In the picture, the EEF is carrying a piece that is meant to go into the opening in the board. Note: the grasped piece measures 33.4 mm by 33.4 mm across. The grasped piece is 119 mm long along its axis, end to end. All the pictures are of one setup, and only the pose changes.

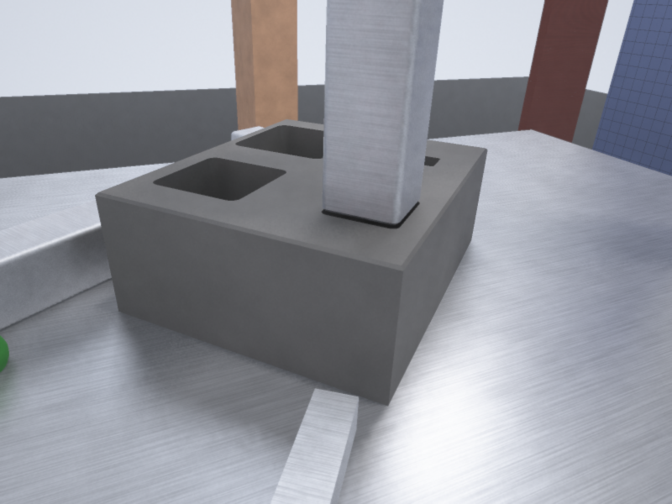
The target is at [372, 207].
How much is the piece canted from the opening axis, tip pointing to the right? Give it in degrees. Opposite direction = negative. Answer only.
0
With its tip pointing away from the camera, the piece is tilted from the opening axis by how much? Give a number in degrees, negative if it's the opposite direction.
0
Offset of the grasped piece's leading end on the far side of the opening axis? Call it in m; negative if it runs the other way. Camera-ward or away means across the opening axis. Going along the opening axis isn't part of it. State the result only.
0.0000
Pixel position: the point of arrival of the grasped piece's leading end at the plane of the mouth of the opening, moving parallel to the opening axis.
[372, 207]

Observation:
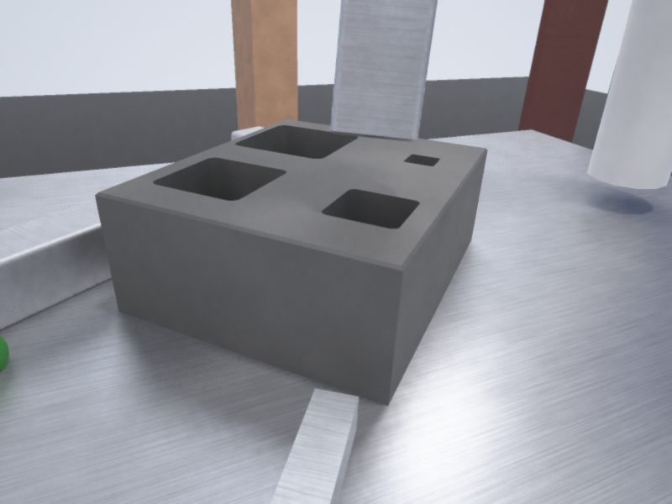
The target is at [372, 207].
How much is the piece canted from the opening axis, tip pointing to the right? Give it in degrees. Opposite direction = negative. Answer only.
-3
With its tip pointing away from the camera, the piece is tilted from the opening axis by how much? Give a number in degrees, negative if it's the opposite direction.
-8
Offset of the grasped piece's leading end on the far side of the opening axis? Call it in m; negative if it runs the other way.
+0.0055
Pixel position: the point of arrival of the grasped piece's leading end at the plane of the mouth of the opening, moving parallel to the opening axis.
[369, 202]

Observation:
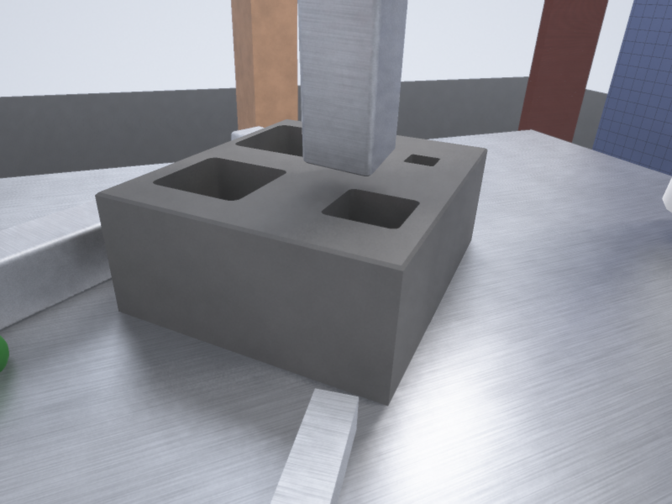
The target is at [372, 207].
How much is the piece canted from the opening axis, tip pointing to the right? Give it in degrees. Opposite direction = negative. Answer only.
+1
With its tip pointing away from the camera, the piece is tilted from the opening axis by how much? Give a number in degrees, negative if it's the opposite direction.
+9
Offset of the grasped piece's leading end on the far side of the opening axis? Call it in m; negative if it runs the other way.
+0.0263
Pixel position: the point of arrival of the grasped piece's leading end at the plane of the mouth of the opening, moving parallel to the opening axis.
[348, 184]

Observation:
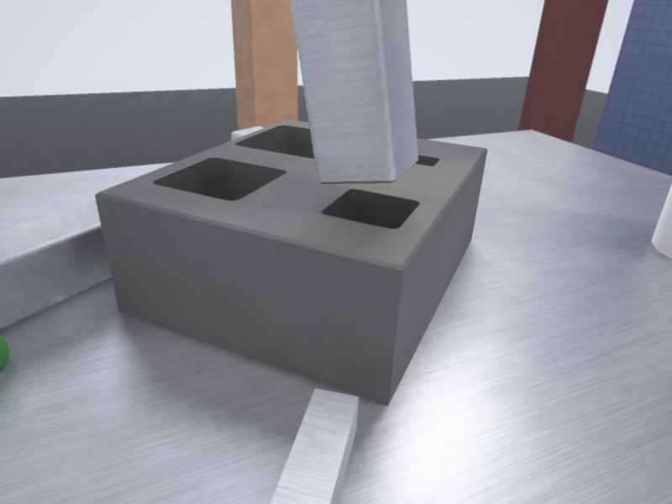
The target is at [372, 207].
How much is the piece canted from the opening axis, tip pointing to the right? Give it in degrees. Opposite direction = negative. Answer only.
+10
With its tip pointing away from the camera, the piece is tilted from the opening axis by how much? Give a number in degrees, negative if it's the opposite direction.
-4
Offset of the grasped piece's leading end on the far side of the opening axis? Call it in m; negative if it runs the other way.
+0.0008
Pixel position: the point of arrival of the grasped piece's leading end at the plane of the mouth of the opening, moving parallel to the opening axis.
[367, 206]

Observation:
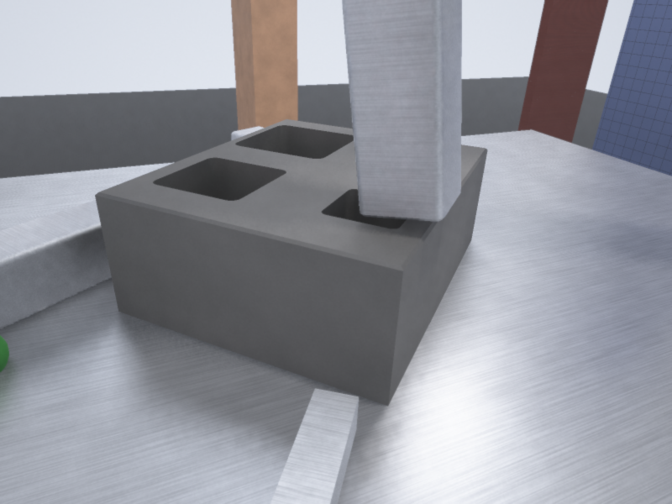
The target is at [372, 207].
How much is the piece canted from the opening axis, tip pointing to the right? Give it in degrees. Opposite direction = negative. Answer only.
+8
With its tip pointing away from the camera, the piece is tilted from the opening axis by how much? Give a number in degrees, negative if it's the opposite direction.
-2
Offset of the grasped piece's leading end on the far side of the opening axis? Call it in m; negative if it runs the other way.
-0.0074
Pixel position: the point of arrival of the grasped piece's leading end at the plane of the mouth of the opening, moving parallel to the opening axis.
[410, 217]

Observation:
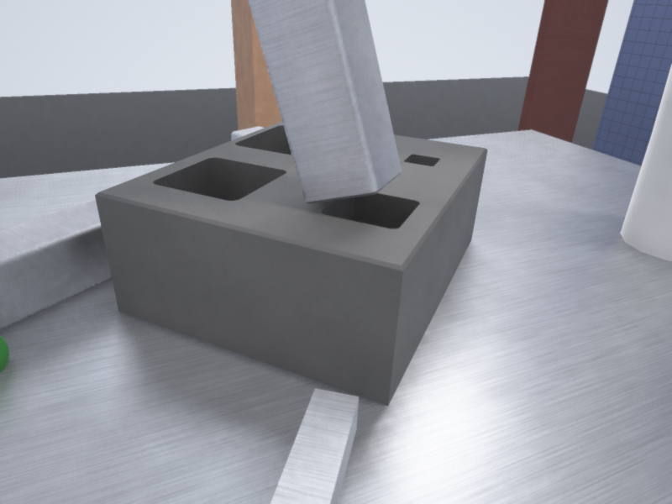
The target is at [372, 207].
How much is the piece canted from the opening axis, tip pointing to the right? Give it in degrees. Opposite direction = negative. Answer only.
+17
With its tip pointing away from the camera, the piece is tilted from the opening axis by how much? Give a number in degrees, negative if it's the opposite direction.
-8
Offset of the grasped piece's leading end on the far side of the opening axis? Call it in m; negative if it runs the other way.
+0.0026
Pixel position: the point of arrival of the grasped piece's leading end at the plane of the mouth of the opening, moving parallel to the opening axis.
[354, 203]

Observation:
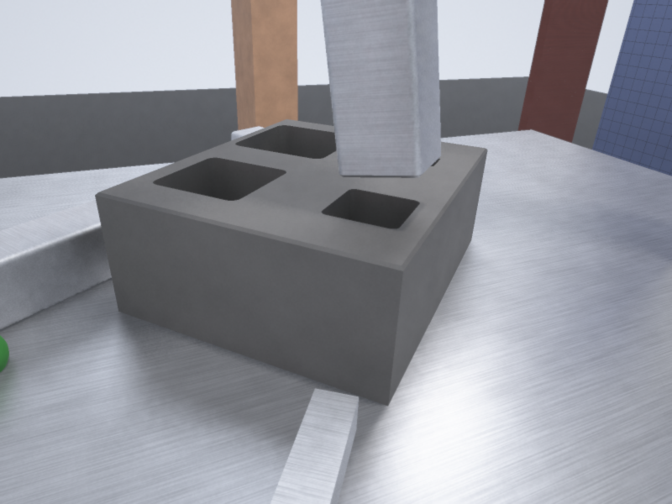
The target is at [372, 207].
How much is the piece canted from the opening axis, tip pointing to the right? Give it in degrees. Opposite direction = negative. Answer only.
+9
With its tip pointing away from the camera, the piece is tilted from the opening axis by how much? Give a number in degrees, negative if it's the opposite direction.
-4
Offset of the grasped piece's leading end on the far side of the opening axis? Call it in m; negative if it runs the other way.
-0.0023
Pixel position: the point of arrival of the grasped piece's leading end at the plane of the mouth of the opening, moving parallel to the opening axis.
[387, 210]

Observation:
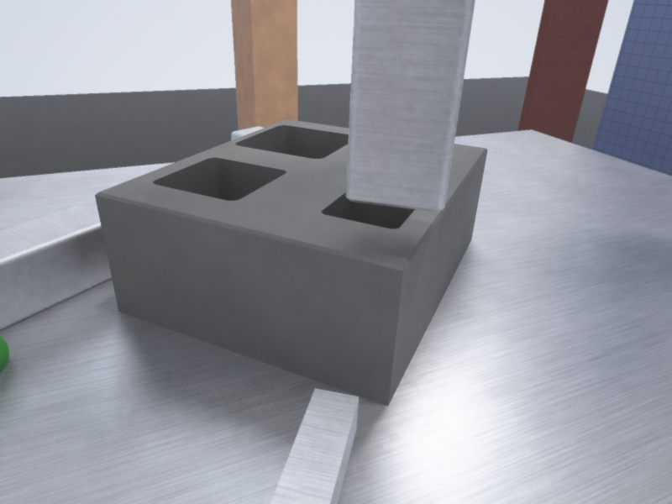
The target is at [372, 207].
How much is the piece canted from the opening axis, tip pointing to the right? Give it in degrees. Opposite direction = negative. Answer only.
0
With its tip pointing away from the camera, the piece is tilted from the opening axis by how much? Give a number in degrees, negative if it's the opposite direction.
0
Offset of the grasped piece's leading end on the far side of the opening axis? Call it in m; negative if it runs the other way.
-0.0259
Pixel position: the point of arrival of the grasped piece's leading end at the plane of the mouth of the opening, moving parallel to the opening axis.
[394, 235]
